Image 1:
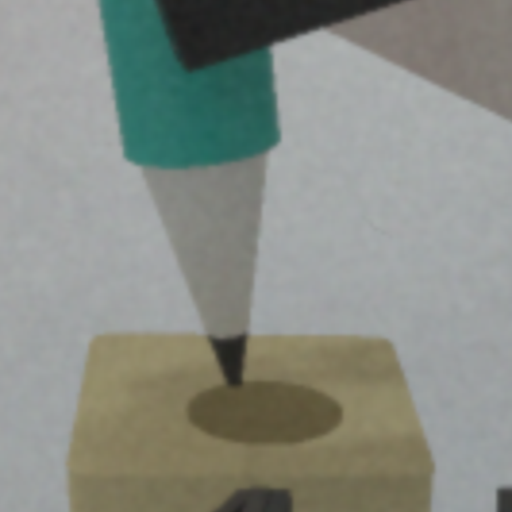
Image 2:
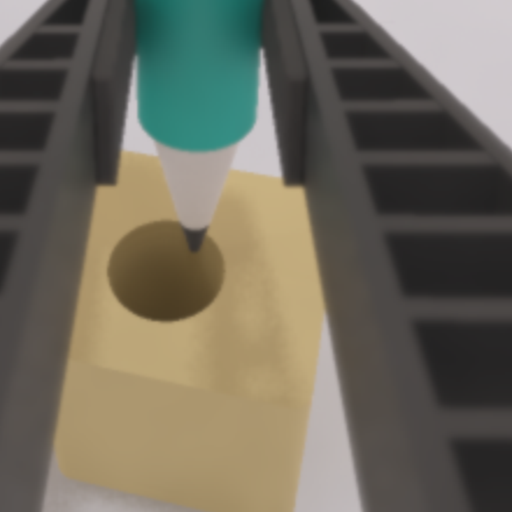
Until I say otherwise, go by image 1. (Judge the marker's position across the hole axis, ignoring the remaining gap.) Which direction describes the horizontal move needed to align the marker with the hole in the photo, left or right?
Right
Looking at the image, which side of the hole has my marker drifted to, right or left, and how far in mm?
Left, 3.9 mm
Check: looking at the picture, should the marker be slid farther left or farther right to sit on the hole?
Farther right
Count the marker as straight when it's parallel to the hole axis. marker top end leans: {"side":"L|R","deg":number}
{"side":"L","deg":7.5}
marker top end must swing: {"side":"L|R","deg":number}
{"side":"R","deg":7.5}
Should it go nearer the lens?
Yes
